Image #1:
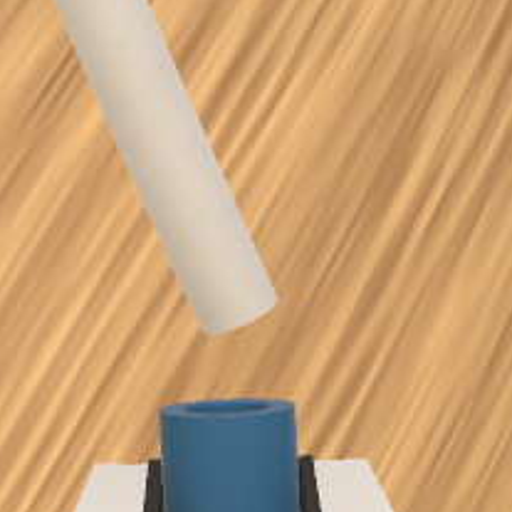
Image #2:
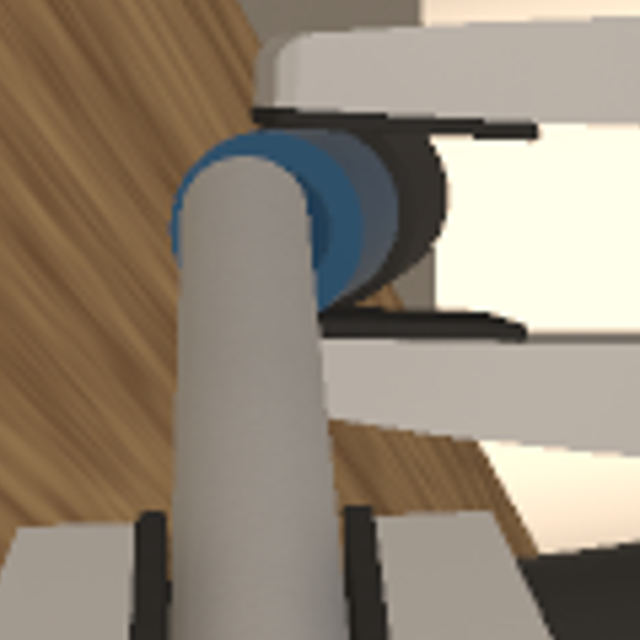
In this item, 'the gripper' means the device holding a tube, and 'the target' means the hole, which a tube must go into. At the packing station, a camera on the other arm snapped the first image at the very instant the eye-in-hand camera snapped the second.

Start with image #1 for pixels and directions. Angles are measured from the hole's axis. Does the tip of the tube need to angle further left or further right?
Further left

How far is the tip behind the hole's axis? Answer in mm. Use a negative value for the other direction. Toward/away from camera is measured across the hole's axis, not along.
-0.4

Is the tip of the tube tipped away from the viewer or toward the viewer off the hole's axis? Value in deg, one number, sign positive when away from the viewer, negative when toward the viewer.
14
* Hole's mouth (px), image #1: [226, 407]
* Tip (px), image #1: [239, 314]
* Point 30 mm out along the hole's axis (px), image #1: [216, 176]
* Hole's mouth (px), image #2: [266, 229]
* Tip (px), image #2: [244, 213]
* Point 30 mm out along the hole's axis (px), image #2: [188, 257]
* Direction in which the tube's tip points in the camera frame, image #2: [-0.04, -0.27, 0.96]
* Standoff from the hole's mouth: 12.0 mm
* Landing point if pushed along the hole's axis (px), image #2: [271, 205]
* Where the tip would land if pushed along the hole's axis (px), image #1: [244, 406]

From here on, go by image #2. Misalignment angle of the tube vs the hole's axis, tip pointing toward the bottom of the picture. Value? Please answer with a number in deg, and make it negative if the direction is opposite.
-22

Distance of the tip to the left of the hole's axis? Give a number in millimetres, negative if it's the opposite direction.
-0.5
